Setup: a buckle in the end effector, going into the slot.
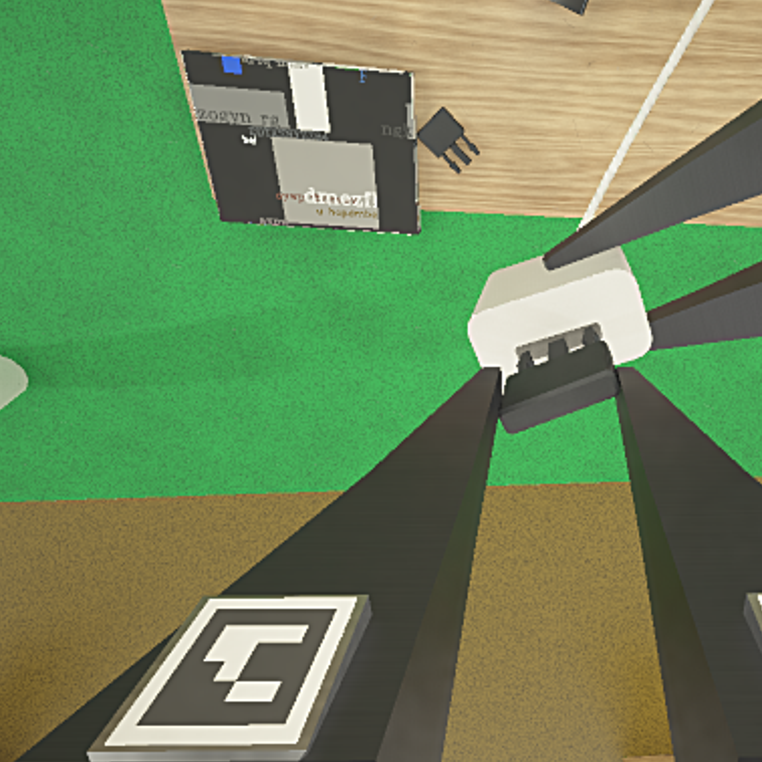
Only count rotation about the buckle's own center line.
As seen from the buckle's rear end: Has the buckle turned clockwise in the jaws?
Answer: No

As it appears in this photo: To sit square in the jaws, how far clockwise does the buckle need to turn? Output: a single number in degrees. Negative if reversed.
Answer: 23
